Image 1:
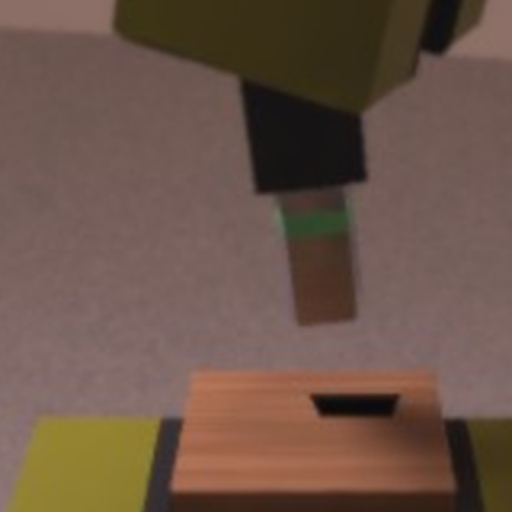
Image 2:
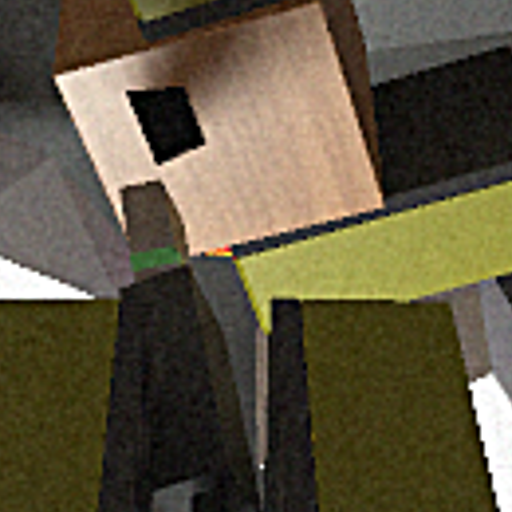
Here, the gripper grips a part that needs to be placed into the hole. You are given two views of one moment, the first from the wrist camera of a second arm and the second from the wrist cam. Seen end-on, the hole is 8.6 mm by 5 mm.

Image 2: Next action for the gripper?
Swing the part's tail end 9 degrees left and 4 degrees to the near side, pivoting on its tip. Roll it 2 degrees clockwise, as seen from its tail end. Move the part 1.3 mm right and 3.5 mm to the near side. Then push it straight in.
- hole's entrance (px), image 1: (355, 405)
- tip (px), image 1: (326, 314)
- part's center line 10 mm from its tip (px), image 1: (315, 219)
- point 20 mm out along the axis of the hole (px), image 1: (358, 207)
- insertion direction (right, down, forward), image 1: [0.00, 0.87, 0.49]
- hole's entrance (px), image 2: (168, 122)
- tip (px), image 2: (152, 205)
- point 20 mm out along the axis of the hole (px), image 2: (164, 254)
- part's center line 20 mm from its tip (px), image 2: (181, 358)
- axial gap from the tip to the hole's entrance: 8.6 mm
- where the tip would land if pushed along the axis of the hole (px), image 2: (154, 151)
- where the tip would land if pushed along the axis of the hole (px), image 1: (326, 395)

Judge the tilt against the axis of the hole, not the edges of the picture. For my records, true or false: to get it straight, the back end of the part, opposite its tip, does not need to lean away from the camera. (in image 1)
False
